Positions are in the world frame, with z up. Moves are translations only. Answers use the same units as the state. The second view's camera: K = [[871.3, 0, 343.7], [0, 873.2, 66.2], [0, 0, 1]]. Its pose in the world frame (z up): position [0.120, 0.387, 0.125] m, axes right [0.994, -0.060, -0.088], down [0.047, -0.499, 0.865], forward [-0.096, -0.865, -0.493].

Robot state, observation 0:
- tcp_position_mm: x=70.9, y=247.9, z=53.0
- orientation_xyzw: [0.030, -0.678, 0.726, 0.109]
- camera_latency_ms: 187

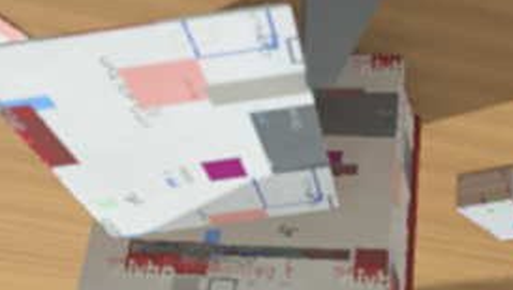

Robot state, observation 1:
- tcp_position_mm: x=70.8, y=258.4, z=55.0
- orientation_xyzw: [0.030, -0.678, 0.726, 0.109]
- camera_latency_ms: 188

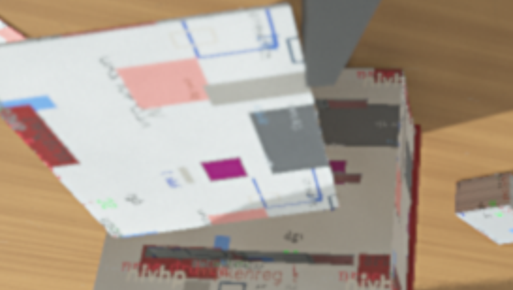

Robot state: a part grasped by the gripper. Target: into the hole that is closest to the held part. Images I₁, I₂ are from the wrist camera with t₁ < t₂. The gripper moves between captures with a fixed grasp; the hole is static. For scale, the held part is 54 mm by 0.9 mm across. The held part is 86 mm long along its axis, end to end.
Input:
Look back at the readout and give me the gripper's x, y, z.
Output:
x=70.8, y=258.4, z=55.0

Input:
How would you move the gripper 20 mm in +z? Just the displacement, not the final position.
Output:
x=0.0, y=0.0, z=20.0

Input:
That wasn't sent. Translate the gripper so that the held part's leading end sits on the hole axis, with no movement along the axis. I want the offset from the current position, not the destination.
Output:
x=-0.1, y=0.0, z=1.5

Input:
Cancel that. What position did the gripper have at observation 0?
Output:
x=70.9, y=247.9, z=53.0
